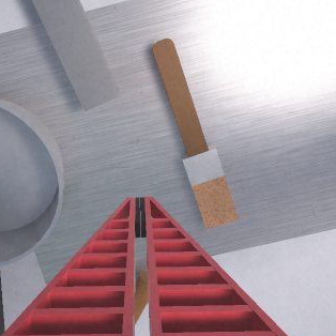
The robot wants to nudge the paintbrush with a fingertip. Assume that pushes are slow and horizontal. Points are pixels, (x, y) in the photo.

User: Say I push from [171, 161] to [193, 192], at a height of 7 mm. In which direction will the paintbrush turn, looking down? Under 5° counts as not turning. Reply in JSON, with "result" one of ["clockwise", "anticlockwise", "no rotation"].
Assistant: {"result": "no rotation"}
